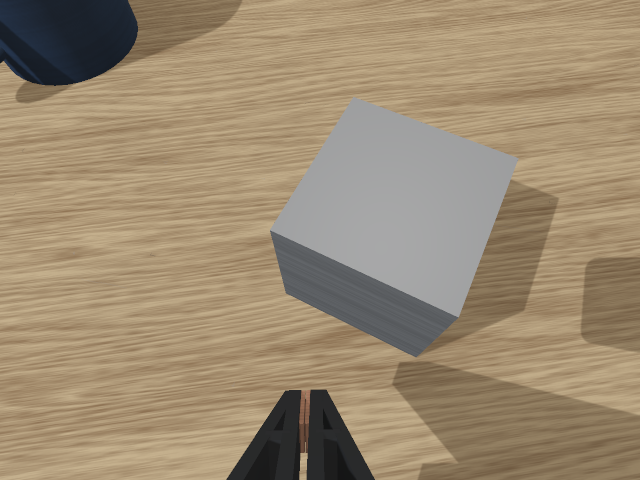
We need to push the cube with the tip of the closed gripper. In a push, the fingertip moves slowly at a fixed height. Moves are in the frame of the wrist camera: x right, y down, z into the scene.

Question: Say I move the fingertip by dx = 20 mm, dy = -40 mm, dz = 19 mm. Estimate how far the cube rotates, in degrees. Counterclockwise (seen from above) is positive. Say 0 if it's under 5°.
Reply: 0

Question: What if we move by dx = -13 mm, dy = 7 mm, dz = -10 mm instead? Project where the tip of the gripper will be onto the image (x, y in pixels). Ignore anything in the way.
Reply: [251, 449]

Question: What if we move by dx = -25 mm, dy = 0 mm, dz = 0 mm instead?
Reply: [212, 403]

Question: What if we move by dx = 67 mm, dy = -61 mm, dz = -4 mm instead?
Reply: [566, 173]
